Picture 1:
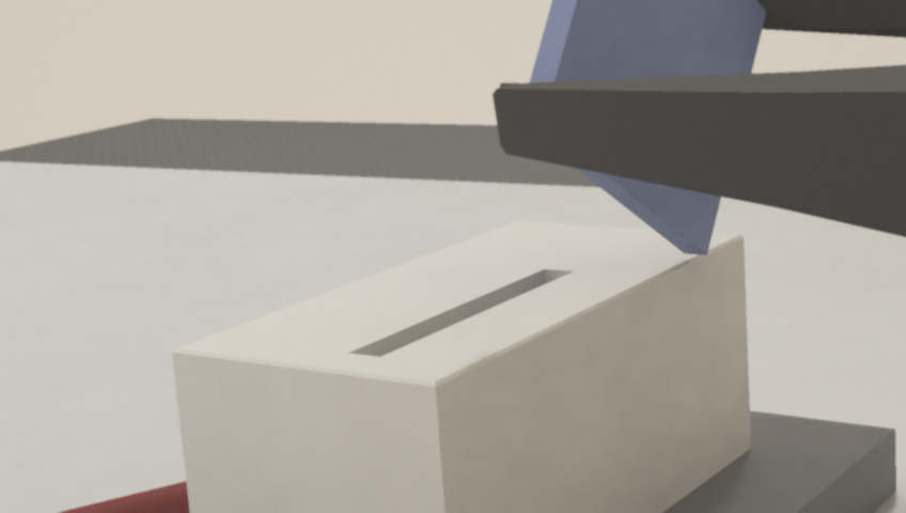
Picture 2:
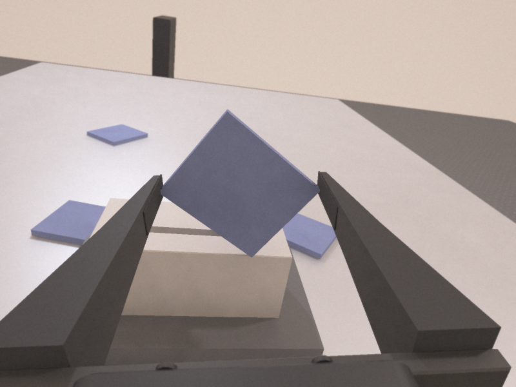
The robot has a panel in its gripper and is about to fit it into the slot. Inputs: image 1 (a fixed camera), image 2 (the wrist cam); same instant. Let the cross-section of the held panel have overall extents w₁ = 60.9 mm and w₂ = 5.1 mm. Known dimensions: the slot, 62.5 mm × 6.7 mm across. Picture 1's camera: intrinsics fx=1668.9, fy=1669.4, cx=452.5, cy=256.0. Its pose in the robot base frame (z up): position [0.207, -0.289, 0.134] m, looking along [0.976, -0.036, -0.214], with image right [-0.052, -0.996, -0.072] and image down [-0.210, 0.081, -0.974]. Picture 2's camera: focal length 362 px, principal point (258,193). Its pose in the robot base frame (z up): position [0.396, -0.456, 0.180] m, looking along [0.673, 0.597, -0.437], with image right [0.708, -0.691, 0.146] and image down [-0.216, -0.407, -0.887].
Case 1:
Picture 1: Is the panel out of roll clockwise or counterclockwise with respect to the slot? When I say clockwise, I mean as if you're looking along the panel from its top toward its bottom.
clockwise
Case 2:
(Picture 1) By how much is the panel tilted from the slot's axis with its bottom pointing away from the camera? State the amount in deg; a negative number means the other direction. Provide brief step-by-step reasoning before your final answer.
If it were straight, the panel would be seen about 79° from end-on
It's seen about 108° from end-on
Its top leans 108 - 79 = 29° farther from the camera, so its bottom points closer to the camera
Final answer: -29
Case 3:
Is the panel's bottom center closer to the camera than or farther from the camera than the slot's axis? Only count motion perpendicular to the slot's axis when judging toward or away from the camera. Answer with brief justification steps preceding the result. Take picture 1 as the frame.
Picture 1: bottom at (619,194), slot at (469,309)
Picture 2: bottom at (207,224), slot at (168,230)
Let g be the gap along the axis, d the offset away from picture 1's camera, and s the offset to the right in picture 1
s ≈ 28.0 mm
In picture 1 it looks 18.8 mm out along the axis: 0.97 g + 0.24 d - 0.01 s = 18.8
In picture 2 it looks 19.9 mm across the axis (right is positive): 0.88 d + 0.47 s = 19.9
Solving: g = 17.8 mm, d = 7.7 mm
Final answer: farther
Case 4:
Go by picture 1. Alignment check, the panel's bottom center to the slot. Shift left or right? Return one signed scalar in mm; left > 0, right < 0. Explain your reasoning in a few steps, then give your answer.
Bottom at (619,194), slot at (469,309)
Gap along the axis ≈ 17.7 mm
Pushed straight in, it lands at (624,289)
Its miss has a component of 155.1 px right
Scale that way ≈ 5.53 px/mm
Offset = 155.1 / 5.53 = 28.0 mm
Final answer: 28.0
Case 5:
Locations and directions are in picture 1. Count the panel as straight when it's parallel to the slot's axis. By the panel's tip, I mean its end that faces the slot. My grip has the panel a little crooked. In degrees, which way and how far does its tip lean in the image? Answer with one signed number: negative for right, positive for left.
18°
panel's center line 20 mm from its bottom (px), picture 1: (645,93)
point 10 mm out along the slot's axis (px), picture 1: (465,254)
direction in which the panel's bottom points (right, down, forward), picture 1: [-0.26, 0.93, -0.25]
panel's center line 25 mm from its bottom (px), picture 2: (238,191)
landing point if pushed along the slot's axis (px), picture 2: (205,252)
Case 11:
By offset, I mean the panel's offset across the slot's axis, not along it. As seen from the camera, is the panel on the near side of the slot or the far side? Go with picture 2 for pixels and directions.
near
